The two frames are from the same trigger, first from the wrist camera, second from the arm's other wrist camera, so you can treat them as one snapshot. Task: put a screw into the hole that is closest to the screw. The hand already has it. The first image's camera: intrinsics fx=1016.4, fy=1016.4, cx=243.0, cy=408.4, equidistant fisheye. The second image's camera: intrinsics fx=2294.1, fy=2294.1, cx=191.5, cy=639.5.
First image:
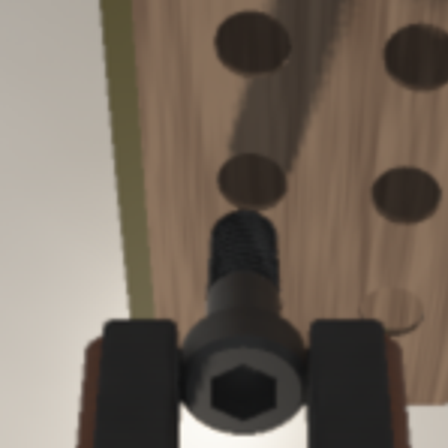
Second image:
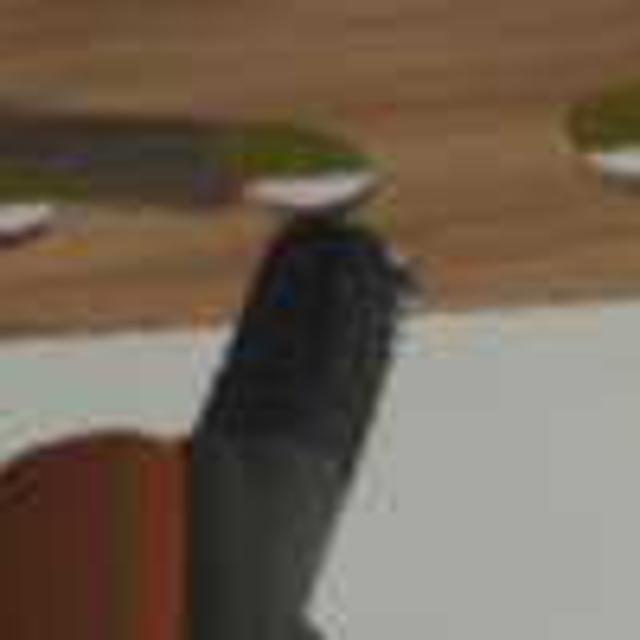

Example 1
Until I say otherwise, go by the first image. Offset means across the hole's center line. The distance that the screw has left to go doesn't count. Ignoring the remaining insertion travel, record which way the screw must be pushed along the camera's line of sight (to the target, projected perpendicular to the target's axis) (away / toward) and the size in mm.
Toward, 4.4 mm
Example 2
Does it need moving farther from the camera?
No.
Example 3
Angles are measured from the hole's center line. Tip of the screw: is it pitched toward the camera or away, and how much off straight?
Away, 7°
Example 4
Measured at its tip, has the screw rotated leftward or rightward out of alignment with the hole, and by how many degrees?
Leftward, 6°
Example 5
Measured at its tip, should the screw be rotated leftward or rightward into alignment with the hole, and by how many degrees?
Rightward, 6°
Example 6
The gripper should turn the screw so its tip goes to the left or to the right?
So the tip goes to the right.
